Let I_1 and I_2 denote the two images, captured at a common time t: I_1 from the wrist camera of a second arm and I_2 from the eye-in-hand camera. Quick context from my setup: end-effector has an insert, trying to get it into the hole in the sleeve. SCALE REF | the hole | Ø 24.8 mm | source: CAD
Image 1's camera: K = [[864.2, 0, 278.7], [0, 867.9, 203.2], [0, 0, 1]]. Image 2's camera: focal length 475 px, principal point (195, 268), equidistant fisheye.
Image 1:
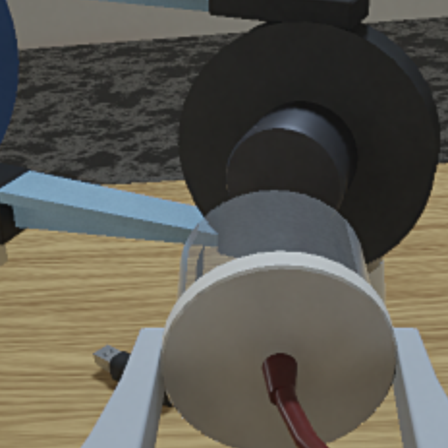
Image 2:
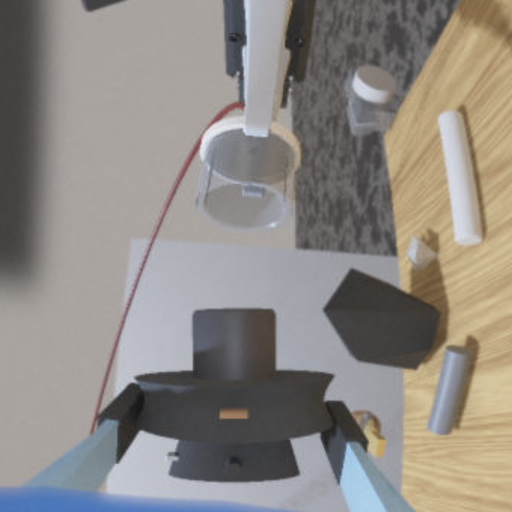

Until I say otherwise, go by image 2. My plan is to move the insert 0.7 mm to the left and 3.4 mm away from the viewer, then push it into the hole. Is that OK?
Not yet. That move goes the wrong way. Swing the insert's rear end 8° to the left and 16° toward the viewer, pivoting on its tip. Move the insert 0.7 mm to the left and 3.4 mm toward the viewer. Then push it straight in.

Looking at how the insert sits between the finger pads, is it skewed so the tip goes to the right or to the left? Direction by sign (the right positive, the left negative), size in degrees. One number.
-5

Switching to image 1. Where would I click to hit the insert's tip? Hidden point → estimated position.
(282, 184)

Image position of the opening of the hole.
(272, 272)

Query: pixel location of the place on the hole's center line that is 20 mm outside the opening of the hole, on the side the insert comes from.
(267, 212)

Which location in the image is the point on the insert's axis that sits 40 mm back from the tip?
(321, 128)

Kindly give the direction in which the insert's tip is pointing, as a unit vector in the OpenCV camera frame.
[-0.24, 0.35, -0.91]

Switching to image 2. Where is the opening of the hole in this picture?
(244, 208)

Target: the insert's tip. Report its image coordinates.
(234, 310)

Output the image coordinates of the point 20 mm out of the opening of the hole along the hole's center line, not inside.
(237, 267)

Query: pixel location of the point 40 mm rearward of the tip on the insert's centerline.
(234, 448)

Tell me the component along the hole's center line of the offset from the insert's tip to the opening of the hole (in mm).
32.0 mm

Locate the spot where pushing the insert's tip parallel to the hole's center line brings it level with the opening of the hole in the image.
(245, 214)

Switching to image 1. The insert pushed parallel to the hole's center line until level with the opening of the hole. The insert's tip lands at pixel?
(293, 274)

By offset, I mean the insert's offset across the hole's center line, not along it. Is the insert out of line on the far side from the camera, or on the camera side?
On the far side from the camera, 0.8 mm.

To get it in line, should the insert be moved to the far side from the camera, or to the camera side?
To the camera side, 0.8 mm.

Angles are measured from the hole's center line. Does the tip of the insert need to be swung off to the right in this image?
Yes.

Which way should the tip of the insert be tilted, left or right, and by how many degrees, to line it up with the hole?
Right, 16 degrees
